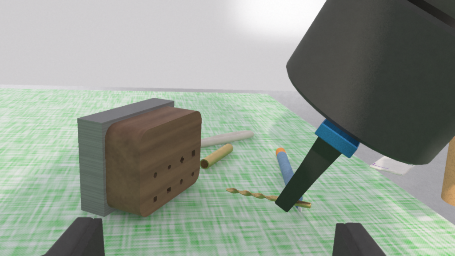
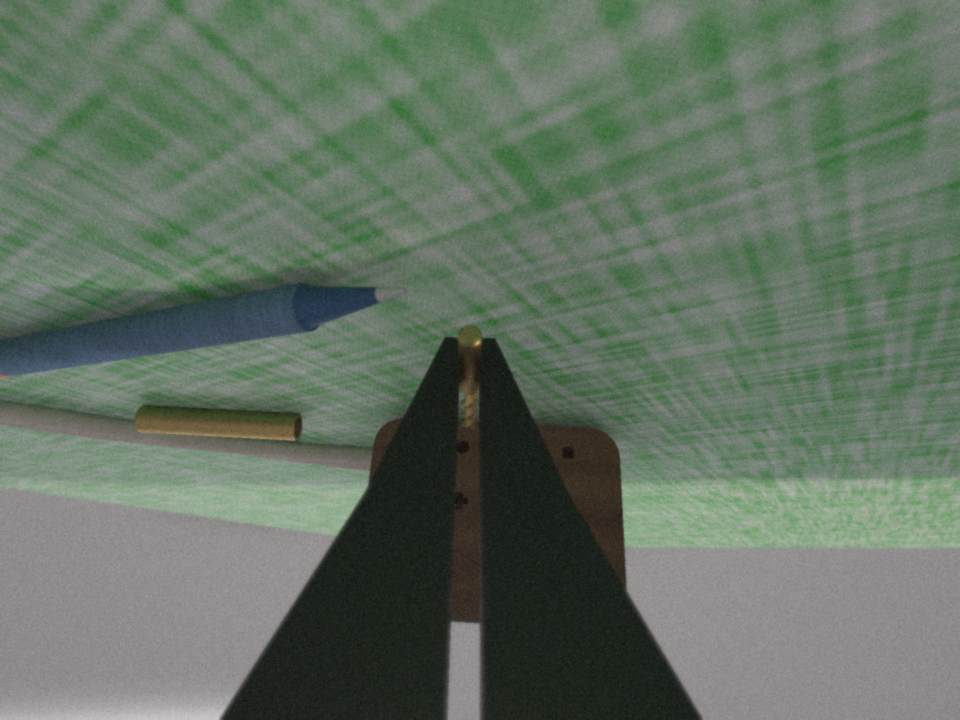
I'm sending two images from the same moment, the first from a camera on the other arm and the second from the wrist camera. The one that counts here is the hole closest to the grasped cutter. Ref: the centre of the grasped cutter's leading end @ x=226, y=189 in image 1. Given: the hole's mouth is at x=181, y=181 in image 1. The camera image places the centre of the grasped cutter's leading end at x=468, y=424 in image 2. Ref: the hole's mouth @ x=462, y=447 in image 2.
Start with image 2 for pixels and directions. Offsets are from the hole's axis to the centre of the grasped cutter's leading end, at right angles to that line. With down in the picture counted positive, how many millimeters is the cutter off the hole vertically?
3 mm
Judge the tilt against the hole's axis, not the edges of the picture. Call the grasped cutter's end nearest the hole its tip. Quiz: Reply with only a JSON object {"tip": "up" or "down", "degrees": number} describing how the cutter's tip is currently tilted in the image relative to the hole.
{"tip": "up", "degrees": 2}
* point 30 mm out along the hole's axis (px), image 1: x=222, y=191
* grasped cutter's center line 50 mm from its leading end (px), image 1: x=306, y=204
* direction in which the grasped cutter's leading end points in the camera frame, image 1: [-0.91, -0.12, 0.40]
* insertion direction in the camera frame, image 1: [-0.91, -0.16, 0.38]
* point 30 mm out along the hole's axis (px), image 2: x=462, y=416
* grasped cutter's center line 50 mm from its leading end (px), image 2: x=470, y=341
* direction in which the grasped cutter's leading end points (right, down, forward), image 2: [-0.02, 0.35, 0.94]
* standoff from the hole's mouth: 34 mm
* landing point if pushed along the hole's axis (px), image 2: x=467, y=457
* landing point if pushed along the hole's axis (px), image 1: x=180, y=178
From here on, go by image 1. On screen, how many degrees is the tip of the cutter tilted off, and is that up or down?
2°, down
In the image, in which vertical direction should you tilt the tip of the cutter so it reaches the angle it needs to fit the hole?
Up
